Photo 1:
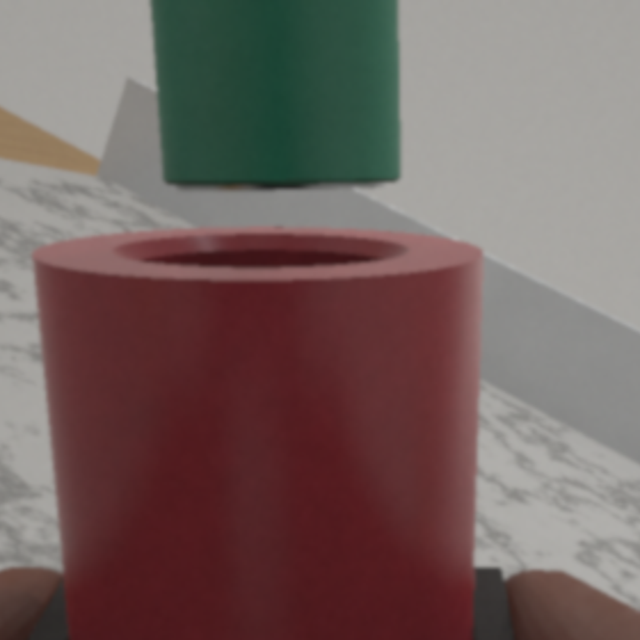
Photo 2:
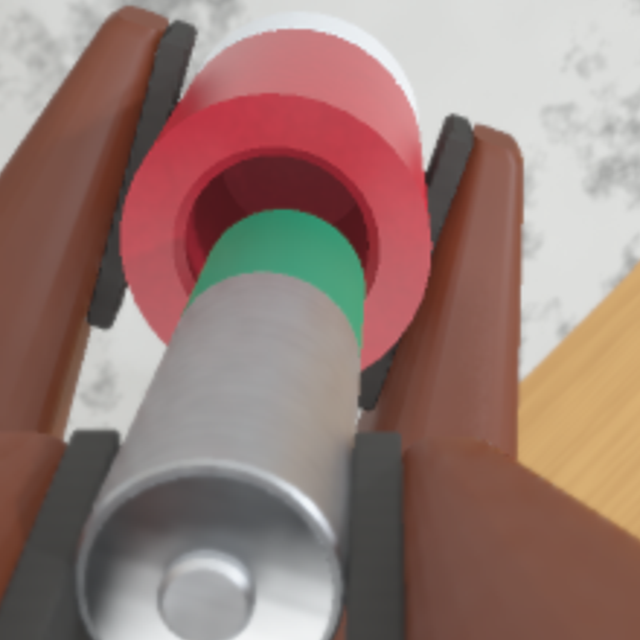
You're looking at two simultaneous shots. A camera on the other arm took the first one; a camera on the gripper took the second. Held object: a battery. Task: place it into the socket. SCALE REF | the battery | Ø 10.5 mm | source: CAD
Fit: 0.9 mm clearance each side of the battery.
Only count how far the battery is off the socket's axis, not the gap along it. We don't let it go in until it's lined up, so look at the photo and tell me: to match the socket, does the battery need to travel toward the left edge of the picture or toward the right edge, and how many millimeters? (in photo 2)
Toward the left edge, 1.0 mm
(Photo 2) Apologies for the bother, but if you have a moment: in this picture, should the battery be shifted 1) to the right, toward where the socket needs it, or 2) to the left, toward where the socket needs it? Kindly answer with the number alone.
2
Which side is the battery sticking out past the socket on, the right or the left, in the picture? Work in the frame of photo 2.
right
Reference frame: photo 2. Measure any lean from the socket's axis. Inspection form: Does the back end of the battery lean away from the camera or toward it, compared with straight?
The back end leans 3° toward the camera.
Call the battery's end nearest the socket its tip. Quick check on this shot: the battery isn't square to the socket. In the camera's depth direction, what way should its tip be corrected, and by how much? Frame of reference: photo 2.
Toward the camera, 3°
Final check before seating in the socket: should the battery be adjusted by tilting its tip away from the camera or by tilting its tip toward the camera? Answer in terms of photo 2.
It should be adjusted by tilting its tip 3° toward the camera.
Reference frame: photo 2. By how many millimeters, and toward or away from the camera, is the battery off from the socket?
1.6 mm away from the camera.
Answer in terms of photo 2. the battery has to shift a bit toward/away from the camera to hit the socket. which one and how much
toward, 1.6 mm
